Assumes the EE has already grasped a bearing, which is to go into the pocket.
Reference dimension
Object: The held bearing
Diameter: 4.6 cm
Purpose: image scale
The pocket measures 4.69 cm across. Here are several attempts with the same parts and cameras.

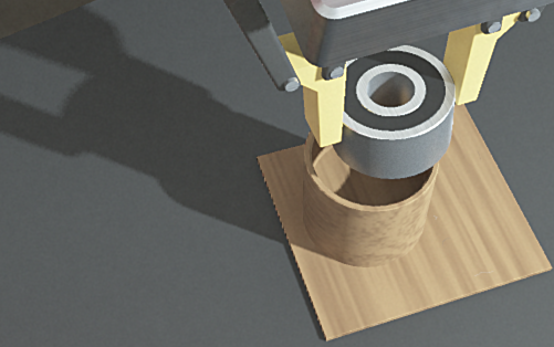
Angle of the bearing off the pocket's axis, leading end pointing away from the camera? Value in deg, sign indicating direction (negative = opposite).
-2
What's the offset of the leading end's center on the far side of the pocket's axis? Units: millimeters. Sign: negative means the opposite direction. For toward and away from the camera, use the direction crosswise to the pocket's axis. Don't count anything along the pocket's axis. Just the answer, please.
3.1
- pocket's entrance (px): (372, 153)
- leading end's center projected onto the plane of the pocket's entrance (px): (387, 149)
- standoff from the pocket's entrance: 12.2 mm

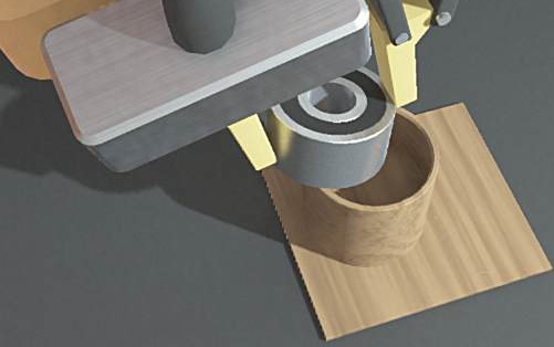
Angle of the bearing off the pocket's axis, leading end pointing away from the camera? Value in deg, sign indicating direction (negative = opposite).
-11
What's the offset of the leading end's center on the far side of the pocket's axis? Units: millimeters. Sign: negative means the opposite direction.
-5.8
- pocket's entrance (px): (372, 153)
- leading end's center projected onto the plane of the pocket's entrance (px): (324, 161)
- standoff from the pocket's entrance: 11.0 mm

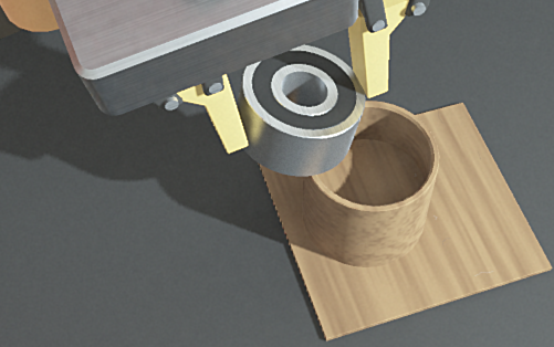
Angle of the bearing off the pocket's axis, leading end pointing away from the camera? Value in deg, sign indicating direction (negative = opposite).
-5
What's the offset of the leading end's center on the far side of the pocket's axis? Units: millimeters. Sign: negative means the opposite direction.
5.7
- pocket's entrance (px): (372, 153)
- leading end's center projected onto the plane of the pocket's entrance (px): (293, 135)
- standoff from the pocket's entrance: 4.6 mm

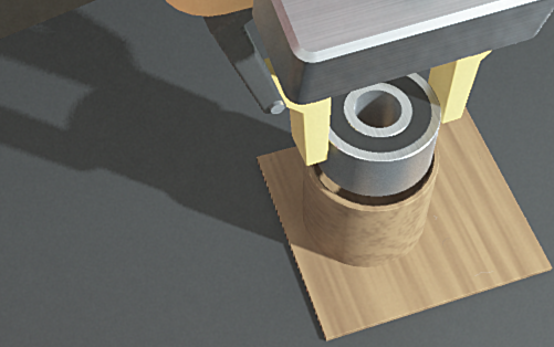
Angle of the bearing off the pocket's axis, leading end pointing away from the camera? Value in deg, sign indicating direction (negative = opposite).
0
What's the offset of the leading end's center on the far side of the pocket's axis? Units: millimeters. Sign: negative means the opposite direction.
0.0
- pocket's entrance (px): (372, 153)
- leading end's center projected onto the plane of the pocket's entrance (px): (372, 153)
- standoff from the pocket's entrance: 5.1 mm

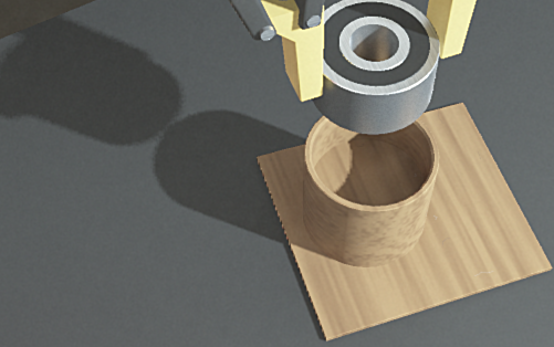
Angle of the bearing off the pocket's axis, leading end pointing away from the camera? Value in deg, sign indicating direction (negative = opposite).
1
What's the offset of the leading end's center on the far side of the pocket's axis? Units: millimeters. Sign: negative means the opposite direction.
12.7
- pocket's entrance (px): (372, 153)
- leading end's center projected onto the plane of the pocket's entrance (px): (365, 126)
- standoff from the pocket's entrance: 25.8 mm

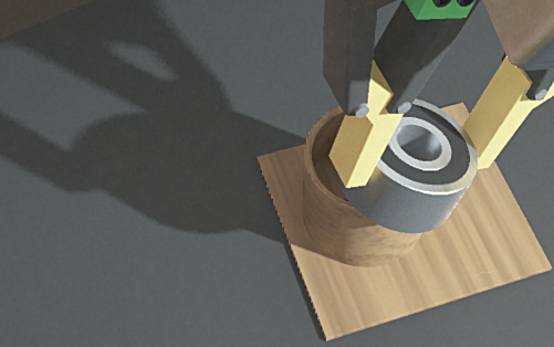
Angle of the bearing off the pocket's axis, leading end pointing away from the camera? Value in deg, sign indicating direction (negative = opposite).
-11
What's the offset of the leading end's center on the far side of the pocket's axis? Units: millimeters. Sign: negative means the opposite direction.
-17.5
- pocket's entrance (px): (372, 153)
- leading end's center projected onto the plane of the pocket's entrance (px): (393, 194)
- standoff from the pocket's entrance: 7.7 mm

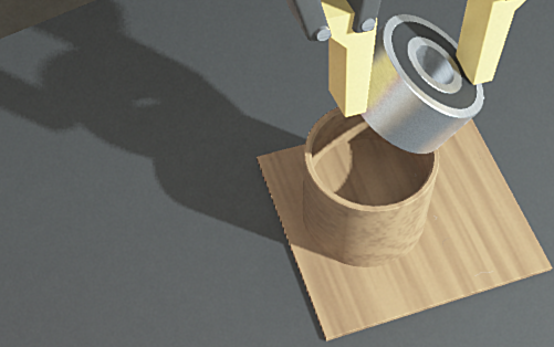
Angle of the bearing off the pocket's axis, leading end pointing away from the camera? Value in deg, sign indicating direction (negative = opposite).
-12
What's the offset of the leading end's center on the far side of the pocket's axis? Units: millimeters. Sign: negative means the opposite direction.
8.8
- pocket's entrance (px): (372, 153)
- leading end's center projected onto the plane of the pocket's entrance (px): (390, 137)
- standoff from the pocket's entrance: 22.2 mm
